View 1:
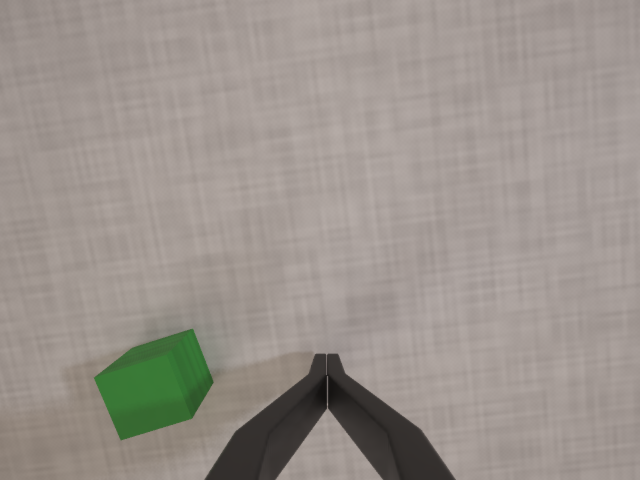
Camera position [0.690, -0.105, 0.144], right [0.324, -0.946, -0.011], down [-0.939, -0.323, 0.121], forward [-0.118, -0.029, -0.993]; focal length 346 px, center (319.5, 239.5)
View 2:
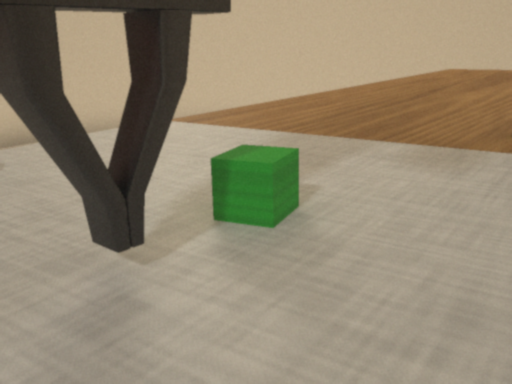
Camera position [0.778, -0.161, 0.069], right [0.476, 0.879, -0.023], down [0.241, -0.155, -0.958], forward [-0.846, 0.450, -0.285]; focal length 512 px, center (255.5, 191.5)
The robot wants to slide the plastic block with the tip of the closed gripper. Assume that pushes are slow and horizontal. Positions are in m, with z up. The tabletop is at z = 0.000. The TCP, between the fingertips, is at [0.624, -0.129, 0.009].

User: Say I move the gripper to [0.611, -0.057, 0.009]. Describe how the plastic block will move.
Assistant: It slides, and turns counterclockwise by about 45° (seen from above).
